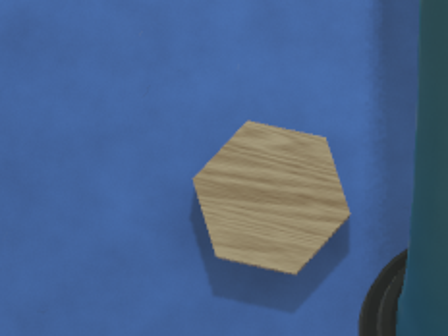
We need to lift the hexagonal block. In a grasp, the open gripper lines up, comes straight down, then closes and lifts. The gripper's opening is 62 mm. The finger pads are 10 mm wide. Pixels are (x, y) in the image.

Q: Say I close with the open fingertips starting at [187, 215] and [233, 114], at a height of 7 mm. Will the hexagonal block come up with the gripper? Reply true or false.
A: false
